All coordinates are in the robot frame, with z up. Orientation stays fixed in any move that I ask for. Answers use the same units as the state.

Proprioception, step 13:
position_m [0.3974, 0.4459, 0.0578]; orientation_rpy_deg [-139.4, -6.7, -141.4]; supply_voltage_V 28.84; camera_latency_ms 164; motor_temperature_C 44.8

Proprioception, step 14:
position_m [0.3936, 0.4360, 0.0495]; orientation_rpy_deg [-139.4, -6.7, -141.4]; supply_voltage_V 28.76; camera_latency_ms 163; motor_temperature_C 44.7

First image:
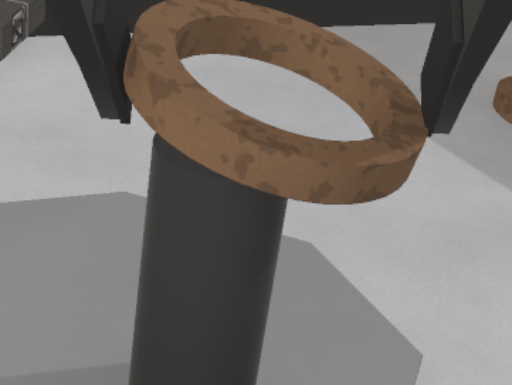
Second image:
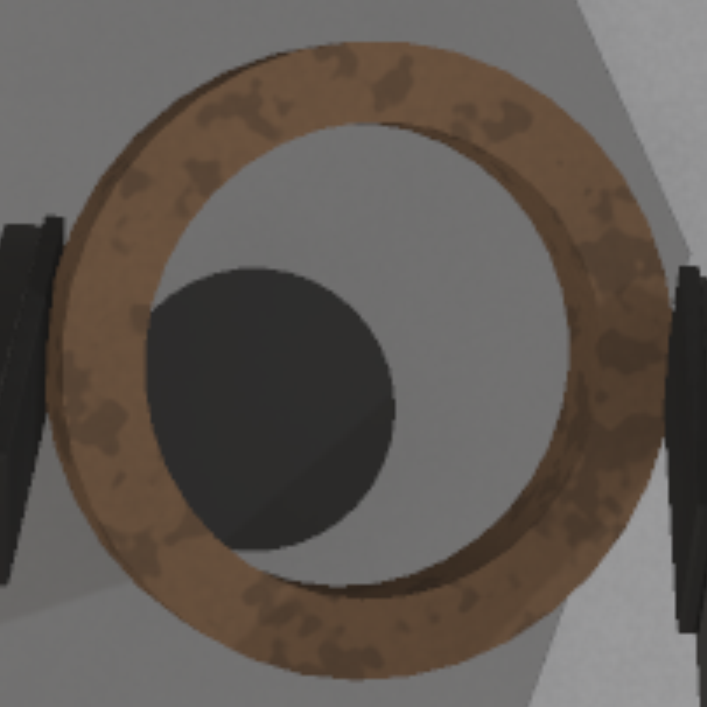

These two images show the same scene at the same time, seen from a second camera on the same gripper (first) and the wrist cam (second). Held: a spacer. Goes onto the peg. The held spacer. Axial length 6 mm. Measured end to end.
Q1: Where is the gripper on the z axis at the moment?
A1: 0.0495
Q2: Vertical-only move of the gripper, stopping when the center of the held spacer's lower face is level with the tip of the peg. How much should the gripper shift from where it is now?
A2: [0.0000, 0.0000, -0.0044]
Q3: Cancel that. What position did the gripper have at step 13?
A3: [0.3974, 0.4459, 0.0578]
